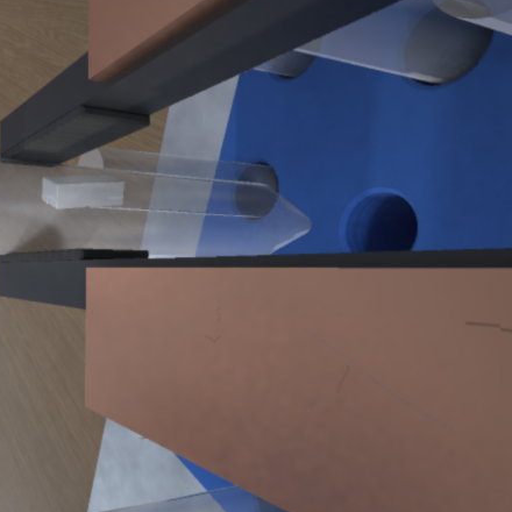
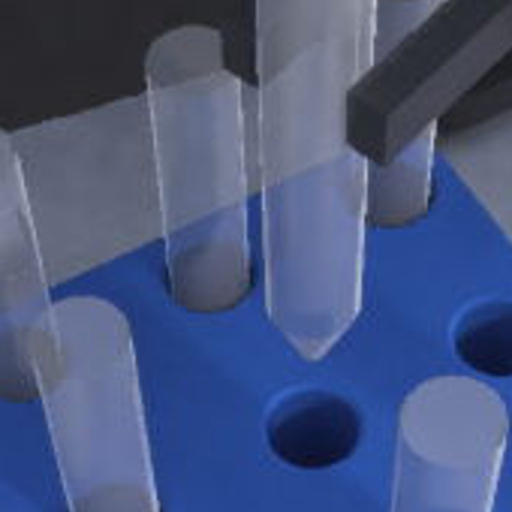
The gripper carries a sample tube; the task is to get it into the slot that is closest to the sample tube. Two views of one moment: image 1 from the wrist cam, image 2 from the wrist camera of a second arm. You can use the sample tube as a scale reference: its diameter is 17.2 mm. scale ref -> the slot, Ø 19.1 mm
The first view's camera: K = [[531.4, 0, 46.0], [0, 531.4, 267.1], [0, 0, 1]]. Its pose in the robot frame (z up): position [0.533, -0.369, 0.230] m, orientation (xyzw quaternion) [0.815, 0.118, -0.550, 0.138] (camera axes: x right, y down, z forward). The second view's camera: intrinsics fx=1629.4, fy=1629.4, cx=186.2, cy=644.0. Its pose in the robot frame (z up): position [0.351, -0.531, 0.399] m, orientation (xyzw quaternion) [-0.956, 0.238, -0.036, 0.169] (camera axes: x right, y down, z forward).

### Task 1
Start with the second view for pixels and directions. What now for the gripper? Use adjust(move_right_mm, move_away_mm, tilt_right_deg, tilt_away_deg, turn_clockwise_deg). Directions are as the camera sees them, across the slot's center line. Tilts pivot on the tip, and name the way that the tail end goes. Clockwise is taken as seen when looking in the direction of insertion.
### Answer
adjust(0.1, -0.1, 0, 0, 0)
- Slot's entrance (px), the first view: (376, 229)
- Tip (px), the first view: (303, 224)
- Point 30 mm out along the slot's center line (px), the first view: (289, 224)
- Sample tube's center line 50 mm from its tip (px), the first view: (120, 213)
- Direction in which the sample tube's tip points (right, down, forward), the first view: [0.92, 0.01, 0.40]
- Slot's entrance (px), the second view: (312, 426)
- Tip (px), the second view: (312, 351)
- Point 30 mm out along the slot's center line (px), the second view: (313, 337)
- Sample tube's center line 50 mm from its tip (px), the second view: (314, 167)
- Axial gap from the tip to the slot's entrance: 26 mm
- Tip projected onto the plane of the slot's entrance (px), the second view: (311, 425)
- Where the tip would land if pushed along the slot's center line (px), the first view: (376, 228)
